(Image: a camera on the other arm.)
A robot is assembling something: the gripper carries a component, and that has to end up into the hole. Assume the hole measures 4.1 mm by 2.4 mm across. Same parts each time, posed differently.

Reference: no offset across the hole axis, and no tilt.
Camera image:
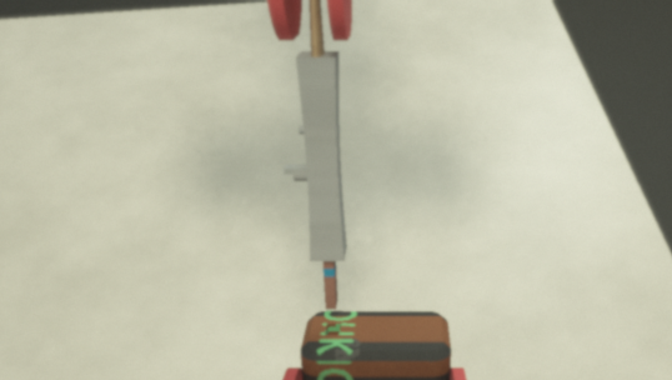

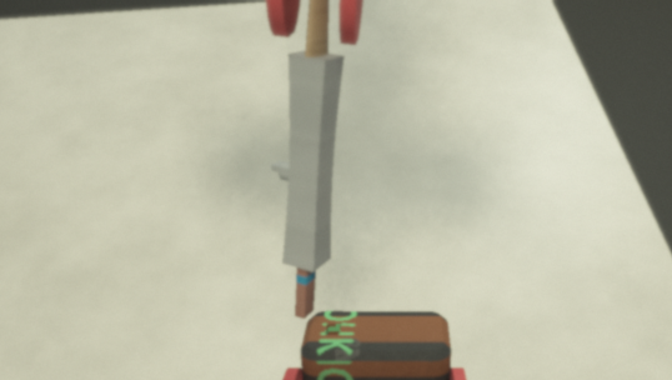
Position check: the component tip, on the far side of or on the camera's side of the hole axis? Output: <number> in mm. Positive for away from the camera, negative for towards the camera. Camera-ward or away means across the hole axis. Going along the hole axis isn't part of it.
-4
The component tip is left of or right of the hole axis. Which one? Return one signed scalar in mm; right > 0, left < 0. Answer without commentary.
-5
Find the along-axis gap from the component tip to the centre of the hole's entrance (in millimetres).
6

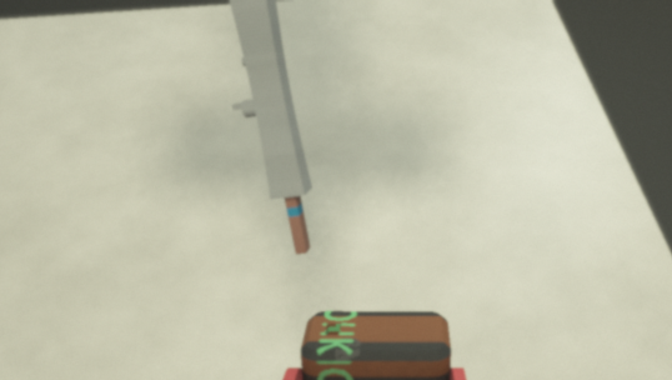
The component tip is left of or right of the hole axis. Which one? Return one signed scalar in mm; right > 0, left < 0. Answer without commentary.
-4
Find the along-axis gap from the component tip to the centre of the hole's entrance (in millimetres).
15

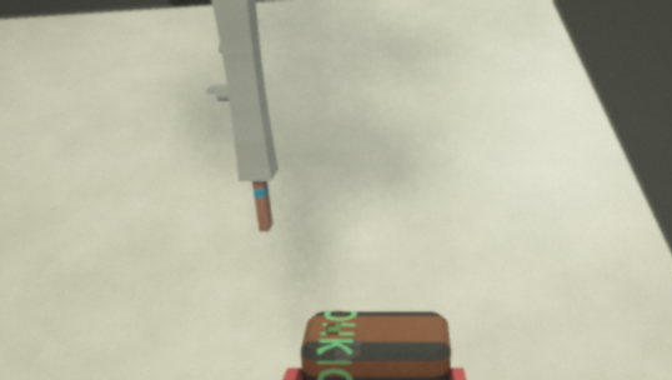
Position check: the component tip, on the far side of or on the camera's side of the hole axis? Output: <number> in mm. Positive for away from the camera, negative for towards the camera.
11
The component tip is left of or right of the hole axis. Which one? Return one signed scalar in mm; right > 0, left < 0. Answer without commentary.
-11
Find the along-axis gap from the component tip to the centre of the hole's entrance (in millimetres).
16

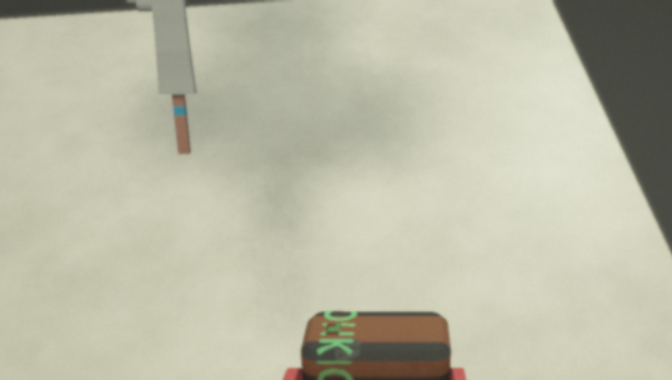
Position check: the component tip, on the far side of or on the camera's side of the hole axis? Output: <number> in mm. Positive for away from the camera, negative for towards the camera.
17
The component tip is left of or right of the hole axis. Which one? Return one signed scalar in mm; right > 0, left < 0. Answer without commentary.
-23
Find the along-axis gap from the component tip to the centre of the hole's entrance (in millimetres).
29

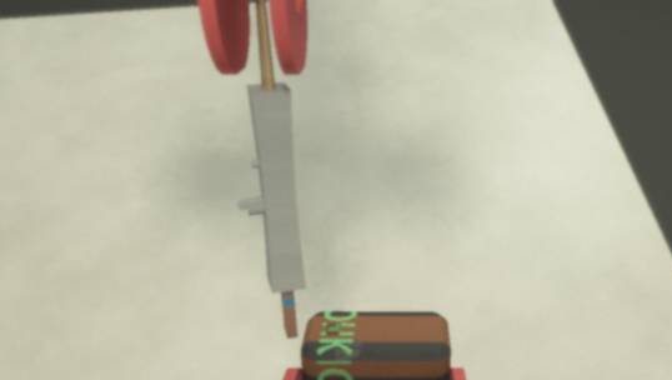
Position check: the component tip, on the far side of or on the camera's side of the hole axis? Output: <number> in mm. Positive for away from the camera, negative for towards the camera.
-2
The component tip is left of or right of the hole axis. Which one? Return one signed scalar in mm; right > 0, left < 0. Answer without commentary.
-8
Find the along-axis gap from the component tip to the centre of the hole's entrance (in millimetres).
1

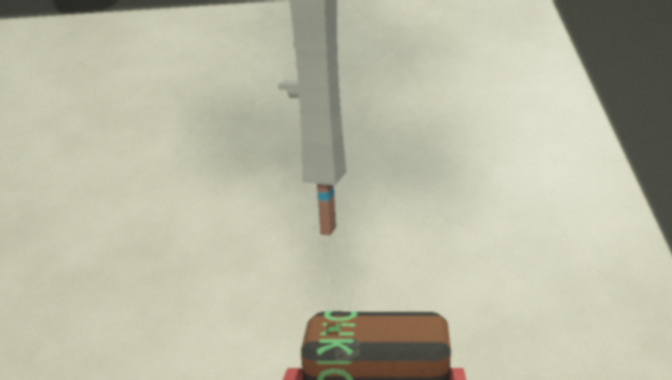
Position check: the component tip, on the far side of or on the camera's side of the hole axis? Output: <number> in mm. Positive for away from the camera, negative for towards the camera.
5
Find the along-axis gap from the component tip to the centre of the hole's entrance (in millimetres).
17

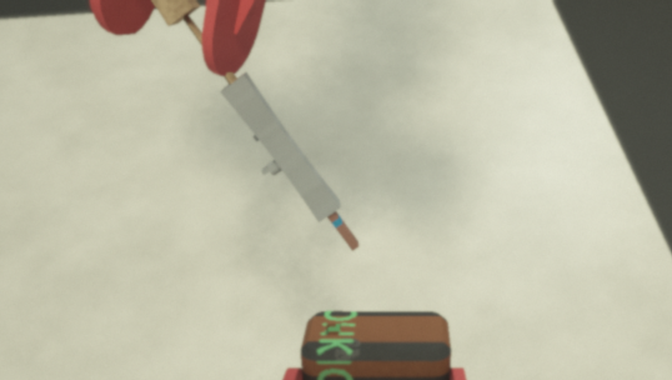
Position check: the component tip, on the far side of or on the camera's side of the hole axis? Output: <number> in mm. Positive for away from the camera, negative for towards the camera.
32
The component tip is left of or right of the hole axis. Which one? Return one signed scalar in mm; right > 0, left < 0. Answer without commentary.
5
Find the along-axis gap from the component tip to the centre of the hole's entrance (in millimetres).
2
